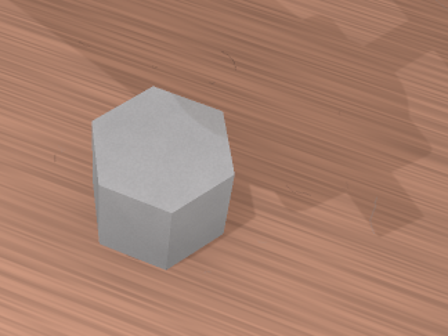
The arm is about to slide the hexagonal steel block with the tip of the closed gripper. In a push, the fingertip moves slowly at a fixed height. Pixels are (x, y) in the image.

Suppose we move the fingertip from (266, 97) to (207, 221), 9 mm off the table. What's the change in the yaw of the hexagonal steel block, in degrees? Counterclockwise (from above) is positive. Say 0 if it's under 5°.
-56
